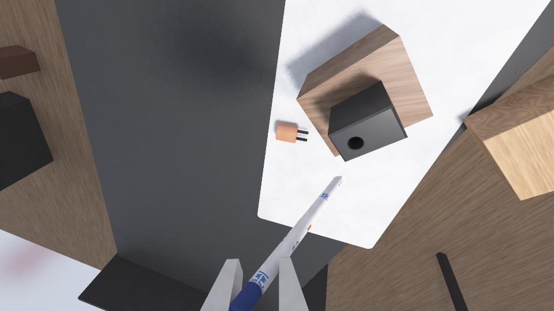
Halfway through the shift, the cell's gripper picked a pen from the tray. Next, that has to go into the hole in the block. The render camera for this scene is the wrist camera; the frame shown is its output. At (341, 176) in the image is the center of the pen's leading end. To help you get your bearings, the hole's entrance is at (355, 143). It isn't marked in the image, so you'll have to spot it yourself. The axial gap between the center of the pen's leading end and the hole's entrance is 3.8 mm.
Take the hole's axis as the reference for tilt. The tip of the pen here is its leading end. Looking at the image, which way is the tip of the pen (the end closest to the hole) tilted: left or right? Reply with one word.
right
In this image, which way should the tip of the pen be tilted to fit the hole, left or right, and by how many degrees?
Left, 16 degrees
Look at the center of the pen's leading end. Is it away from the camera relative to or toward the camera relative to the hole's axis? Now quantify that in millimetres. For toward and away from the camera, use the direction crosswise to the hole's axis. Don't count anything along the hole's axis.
29.3 mm away
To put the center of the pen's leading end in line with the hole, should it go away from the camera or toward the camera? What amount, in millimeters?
29.3 mm toward
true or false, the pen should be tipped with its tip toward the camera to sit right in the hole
true
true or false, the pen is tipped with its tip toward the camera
false
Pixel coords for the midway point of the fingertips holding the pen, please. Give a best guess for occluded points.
(260, 264)
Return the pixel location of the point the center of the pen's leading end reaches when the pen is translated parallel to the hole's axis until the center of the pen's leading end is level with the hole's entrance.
(341, 173)
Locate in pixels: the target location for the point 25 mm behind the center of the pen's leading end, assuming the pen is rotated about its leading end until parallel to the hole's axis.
(341, 196)
